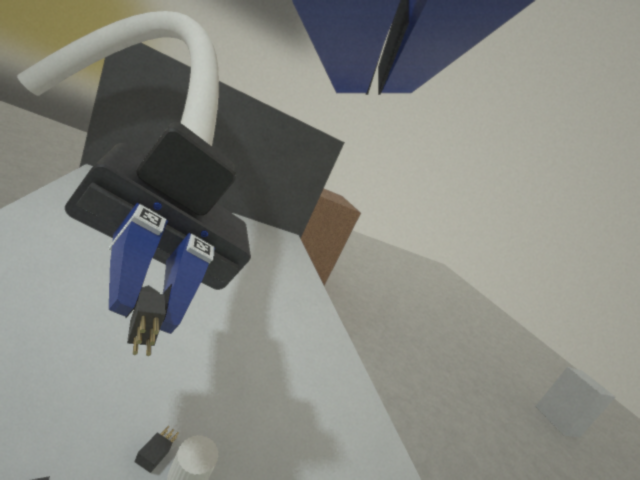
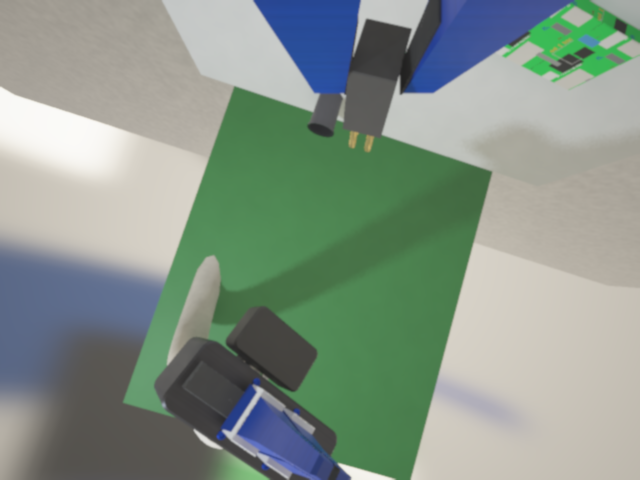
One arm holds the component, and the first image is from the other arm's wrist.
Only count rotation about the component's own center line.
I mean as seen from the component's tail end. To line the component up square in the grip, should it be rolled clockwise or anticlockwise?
anticlockwise
